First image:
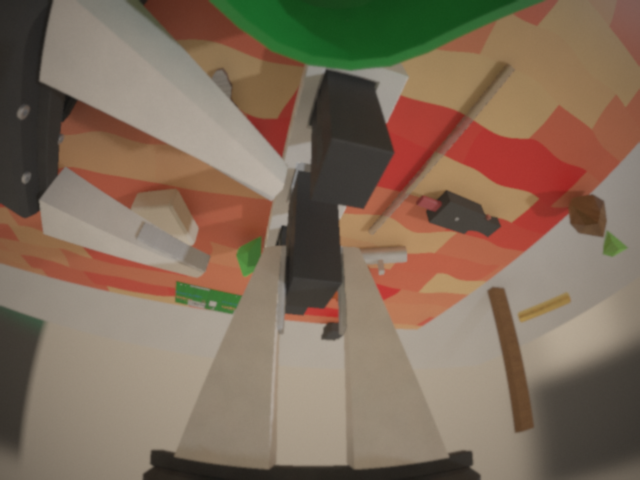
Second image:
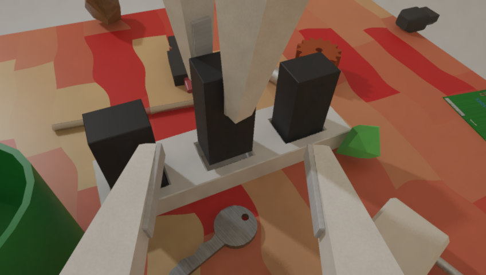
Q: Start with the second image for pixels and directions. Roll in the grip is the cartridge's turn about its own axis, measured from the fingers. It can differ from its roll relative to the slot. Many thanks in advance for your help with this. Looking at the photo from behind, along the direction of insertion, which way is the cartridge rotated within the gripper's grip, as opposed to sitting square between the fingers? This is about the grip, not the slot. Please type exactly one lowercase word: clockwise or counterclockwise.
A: clockwise
